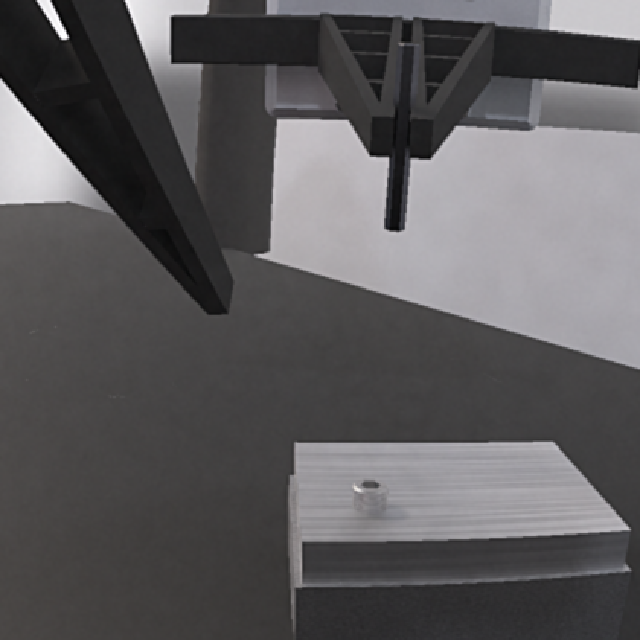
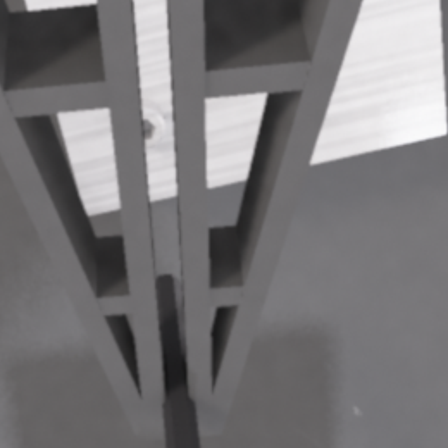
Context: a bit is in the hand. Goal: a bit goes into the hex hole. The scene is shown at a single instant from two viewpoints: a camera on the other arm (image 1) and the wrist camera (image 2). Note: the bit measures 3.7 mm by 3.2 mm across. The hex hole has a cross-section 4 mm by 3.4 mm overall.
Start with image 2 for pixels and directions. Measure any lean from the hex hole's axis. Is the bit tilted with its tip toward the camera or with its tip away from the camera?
It's tilted 9° with its tip toward the camera.
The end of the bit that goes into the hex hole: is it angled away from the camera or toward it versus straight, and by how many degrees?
Toward the camera, 9°
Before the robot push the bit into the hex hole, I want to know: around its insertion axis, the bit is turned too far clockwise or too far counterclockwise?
Too far clockwise
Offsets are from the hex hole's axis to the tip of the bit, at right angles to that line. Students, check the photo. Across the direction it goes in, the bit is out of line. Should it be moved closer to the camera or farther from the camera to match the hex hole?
Closer
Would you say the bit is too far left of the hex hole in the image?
No
